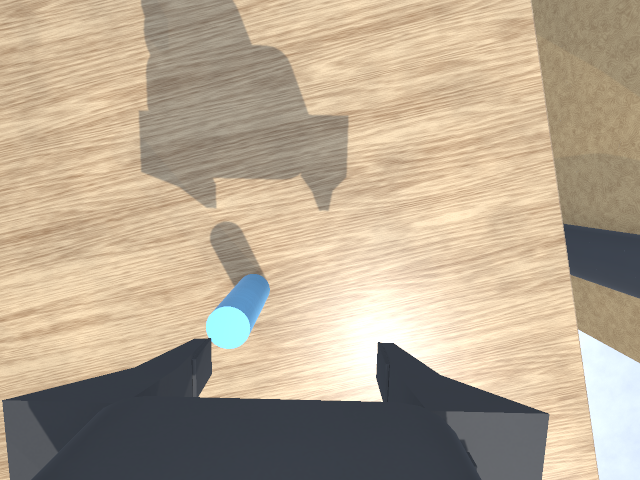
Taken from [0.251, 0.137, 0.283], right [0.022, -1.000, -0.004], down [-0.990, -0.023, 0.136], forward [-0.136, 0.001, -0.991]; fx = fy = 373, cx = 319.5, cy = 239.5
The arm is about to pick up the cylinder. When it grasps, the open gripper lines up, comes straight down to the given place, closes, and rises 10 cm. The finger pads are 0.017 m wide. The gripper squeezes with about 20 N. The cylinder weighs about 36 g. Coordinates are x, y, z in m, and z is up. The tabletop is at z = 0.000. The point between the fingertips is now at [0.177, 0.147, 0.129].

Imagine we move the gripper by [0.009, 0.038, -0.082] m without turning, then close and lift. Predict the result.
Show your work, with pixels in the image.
Open fingertips: [190, 284] and [300, 287]
Their height above the table: 0.047 m
Way in: clear.
The fingers overlap it by 0.034 m from their tips.
Width at the pads: 0.020 m
Once gripped, the pads press on it about 20° from head-on.
Weight: about 36 g
Center of mass: [243, 305], 0.010 m horizontally from the middle of where it's gripped
The pads can hold that.
Answer: It's held firmly, and lifts cleanly.

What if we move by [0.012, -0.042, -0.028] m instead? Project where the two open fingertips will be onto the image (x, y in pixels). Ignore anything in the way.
[309, 309] and [451, 313]

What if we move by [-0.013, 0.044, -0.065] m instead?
[170, 328] and [288, 330]
